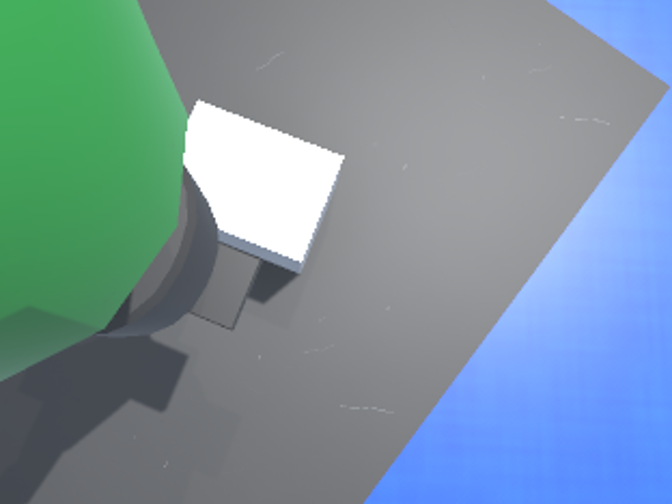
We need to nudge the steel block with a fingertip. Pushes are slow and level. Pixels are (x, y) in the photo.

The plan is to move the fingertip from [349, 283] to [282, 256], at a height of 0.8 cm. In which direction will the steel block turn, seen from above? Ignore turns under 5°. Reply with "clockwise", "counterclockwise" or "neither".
clockwise
